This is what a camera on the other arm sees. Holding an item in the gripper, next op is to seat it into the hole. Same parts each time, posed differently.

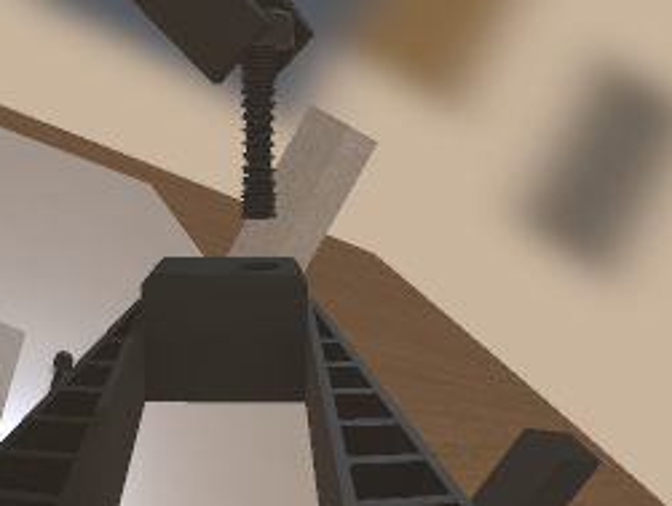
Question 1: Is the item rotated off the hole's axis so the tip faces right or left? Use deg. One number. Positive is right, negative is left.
0
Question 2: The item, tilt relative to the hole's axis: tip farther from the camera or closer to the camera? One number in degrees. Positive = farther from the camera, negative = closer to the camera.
0
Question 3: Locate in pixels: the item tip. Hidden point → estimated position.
(258, 217)
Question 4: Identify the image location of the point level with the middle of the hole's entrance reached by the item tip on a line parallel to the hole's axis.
(258, 265)
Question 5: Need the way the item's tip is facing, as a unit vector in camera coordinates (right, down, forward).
[0.00, 0.99, 0.11]

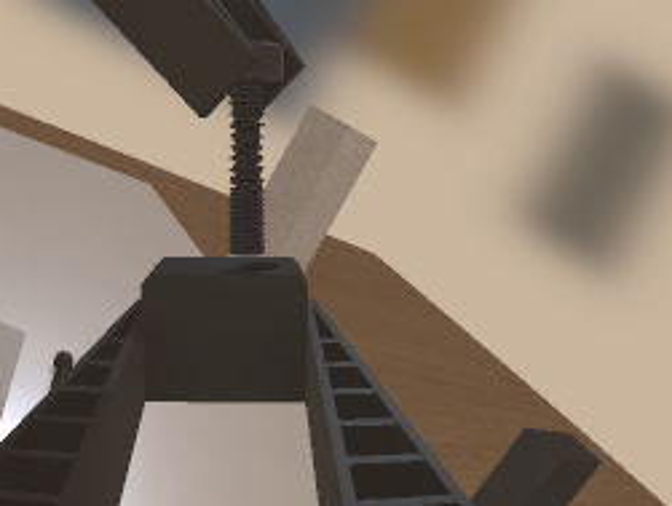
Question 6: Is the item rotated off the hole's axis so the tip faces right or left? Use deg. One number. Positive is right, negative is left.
0
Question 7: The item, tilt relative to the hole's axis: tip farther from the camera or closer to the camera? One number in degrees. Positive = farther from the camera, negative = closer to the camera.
0
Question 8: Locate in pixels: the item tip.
(246, 252)
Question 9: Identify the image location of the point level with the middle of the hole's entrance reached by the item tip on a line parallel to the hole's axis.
(246, 268)
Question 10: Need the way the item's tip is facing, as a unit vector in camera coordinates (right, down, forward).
[0.00, 0.99, 0.11]

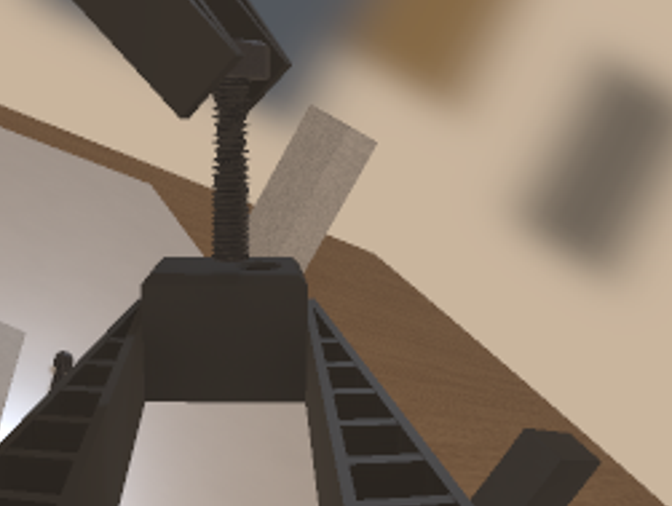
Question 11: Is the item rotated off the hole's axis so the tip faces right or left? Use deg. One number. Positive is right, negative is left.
0
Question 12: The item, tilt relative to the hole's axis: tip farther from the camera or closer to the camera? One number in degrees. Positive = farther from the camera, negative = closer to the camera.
1
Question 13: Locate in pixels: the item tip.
(230, 259)
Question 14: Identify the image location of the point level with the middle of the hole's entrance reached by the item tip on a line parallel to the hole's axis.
(230, 273)
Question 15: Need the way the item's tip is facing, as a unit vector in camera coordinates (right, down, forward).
[0.00, 0.99, 0.12]

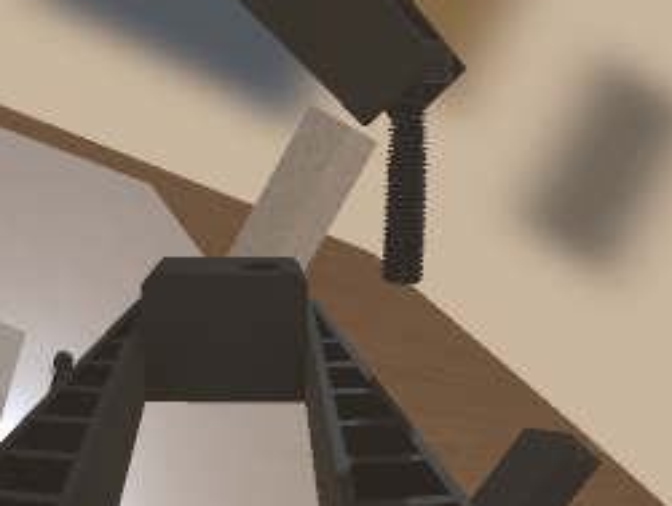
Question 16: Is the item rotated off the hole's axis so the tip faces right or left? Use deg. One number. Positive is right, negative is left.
-1
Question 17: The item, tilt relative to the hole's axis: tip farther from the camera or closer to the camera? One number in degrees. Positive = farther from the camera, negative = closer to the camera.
3
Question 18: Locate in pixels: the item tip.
(401, 279)
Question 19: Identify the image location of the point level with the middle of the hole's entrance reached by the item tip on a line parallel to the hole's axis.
(401, 286)
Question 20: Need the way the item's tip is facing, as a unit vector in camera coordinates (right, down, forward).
[-0.01, 0.99, 0.16]

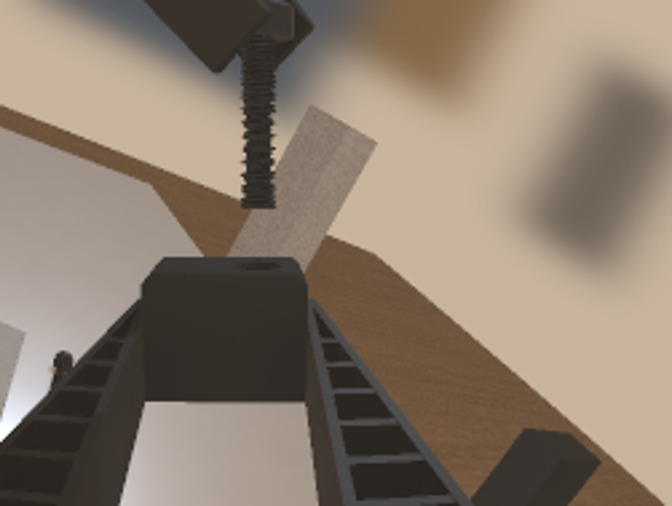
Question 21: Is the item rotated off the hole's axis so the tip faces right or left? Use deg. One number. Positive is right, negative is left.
0
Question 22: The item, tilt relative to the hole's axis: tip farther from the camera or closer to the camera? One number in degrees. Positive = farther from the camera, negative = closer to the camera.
0
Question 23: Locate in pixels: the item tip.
(258, 207)
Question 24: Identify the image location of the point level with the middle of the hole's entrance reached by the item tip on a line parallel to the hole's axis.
(258, 265)
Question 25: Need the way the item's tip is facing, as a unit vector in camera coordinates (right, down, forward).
[0.00, 0.99, 0.11]

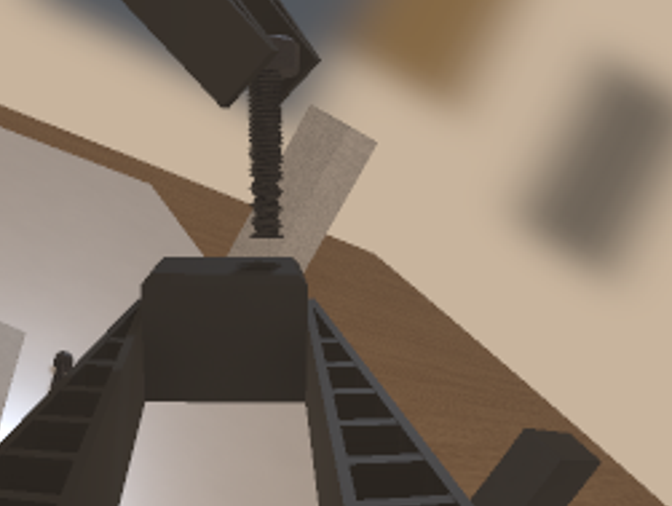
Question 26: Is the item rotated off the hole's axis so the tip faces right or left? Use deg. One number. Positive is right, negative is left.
1
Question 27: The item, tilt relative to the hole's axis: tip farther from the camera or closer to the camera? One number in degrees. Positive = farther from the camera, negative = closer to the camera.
-6
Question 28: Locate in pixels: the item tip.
(266, 237)
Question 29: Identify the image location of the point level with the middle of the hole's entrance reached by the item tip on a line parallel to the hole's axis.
(266, 264)
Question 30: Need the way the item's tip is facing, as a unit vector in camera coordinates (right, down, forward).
[0.01, 1.00, 0.00]
